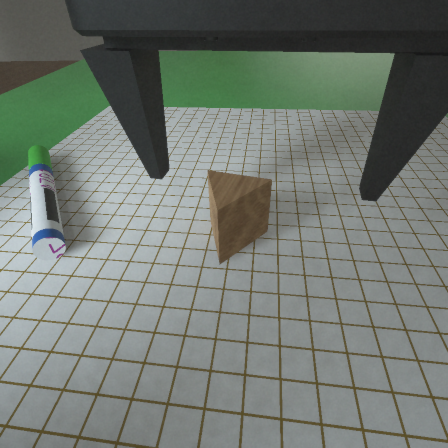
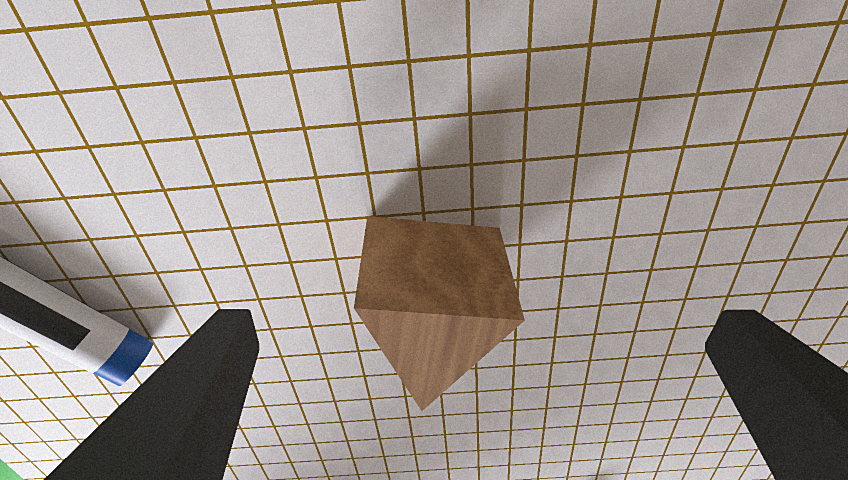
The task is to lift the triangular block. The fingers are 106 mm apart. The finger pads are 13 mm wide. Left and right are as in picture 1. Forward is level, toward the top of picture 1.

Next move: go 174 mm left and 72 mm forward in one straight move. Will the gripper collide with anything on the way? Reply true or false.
true
